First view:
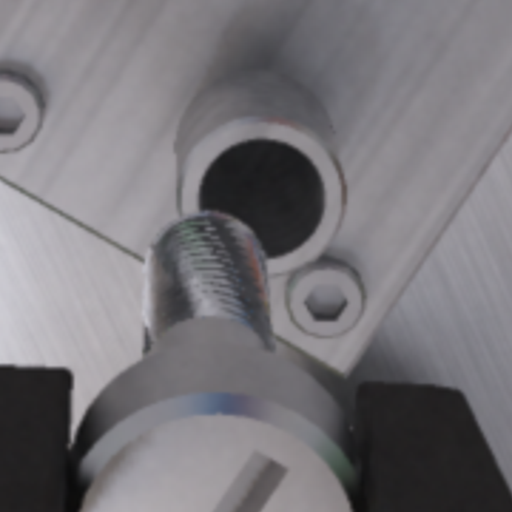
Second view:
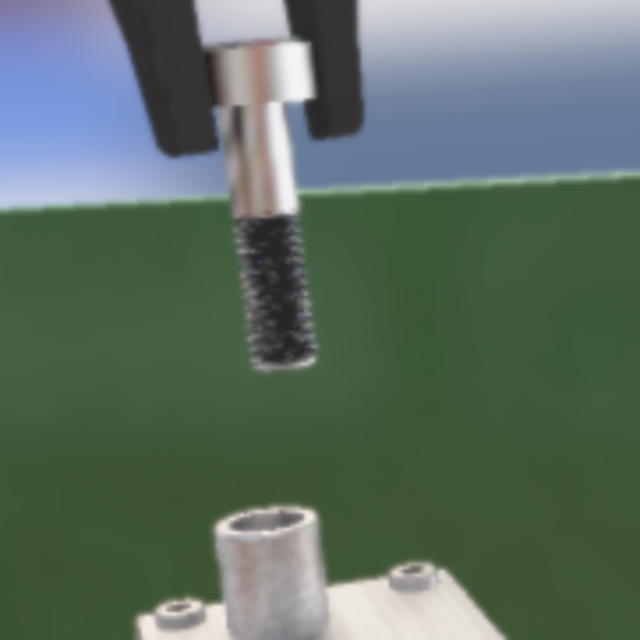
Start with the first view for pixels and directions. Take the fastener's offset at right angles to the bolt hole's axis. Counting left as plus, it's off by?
4 mm
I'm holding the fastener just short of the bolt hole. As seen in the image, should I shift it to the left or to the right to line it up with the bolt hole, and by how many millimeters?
To the right, 4 mm
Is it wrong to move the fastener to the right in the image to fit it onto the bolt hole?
No
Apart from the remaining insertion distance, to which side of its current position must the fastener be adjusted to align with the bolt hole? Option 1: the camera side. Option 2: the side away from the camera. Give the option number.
2
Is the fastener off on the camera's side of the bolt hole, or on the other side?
the camera's side
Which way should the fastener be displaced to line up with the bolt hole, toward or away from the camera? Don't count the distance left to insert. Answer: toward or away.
away
